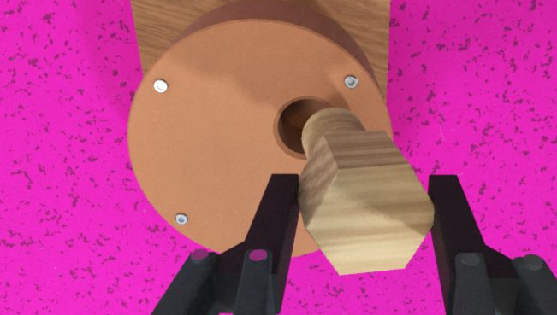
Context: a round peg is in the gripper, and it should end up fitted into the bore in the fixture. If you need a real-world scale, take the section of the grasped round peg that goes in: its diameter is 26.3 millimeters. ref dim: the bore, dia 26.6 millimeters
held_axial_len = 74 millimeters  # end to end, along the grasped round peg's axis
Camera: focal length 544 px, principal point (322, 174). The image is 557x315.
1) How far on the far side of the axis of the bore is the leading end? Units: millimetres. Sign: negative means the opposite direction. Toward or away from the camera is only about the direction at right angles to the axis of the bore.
-0.7

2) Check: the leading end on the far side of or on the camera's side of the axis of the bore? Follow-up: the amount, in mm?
0.7 mm to the camera's side

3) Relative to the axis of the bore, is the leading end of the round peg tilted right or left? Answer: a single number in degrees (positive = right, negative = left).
-7

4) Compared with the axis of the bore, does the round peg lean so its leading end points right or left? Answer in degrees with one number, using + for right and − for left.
-7

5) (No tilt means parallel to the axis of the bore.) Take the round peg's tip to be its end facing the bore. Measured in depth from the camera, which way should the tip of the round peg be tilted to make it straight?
Toward the camera
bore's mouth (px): (307, 129)
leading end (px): (332, 137)
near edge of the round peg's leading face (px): (331, 107)
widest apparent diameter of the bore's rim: 60 px
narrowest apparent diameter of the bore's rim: 55 px
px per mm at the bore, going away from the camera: 2.1
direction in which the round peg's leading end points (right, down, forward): [-0.15, -0.41, 0.90]
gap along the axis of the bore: 11.8 mm
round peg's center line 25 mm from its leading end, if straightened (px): (335, 163)
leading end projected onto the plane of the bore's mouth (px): (331, 126)
